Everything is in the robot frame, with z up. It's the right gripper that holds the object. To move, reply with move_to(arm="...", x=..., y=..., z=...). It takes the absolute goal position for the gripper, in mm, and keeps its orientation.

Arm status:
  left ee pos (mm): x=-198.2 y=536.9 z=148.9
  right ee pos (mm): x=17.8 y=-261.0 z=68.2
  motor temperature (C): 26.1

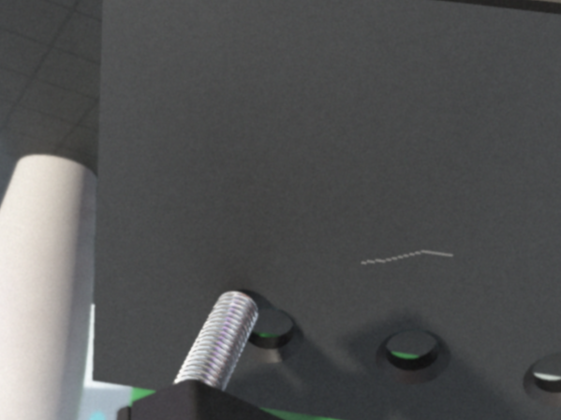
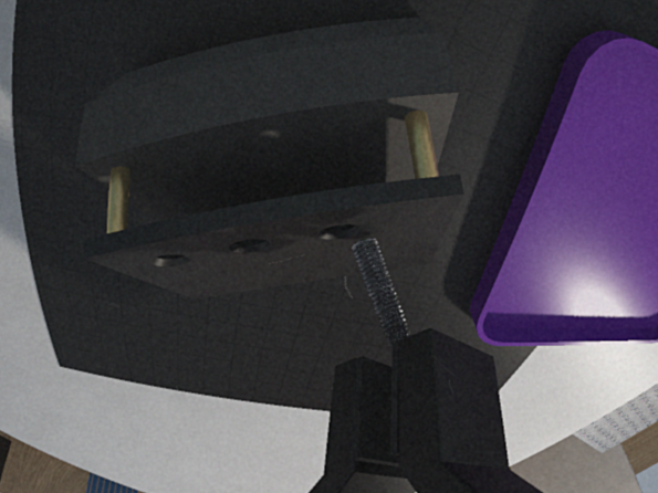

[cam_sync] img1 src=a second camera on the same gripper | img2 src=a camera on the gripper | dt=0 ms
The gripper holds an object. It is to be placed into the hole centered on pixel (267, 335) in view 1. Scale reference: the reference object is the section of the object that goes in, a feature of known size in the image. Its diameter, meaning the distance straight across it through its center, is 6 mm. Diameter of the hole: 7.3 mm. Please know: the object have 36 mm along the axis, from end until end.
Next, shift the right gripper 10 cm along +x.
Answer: move_to(arm="right", x=117.8, y=-261.0, z=68.2)
